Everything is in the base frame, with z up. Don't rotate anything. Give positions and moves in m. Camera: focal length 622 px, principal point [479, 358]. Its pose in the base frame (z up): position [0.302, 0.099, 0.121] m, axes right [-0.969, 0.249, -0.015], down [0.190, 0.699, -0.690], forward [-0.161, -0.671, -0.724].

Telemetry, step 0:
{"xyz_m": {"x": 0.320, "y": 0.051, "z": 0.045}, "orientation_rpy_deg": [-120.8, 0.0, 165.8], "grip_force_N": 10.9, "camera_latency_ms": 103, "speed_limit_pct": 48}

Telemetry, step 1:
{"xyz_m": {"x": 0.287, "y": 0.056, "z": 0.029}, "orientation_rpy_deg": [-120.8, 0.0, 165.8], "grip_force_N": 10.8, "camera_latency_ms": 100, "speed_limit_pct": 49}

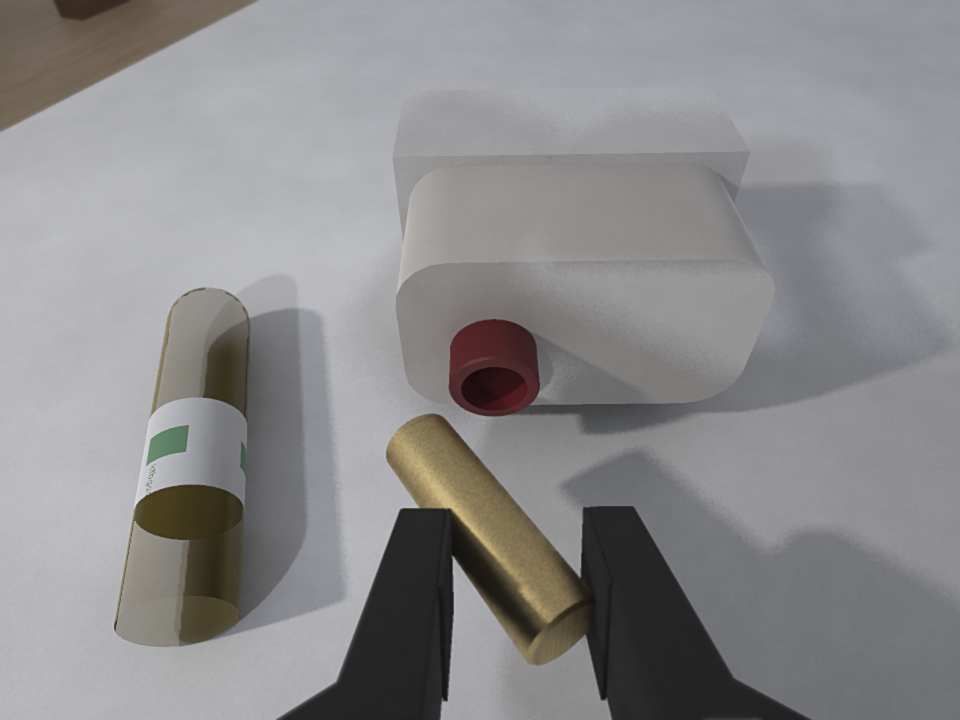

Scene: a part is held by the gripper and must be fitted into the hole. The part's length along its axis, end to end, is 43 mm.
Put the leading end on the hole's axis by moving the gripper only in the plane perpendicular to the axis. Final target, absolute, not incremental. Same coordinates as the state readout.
{"x": 0.273, "y": 0.060, "z": 0.027}

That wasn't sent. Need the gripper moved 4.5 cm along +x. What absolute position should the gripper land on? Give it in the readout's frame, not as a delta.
{"x": 0.332, "y": 0.056, "z": 0.029}

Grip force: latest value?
10.8 N

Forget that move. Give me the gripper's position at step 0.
{"x": 0.320, "y": 0.051, "z": 0.045}
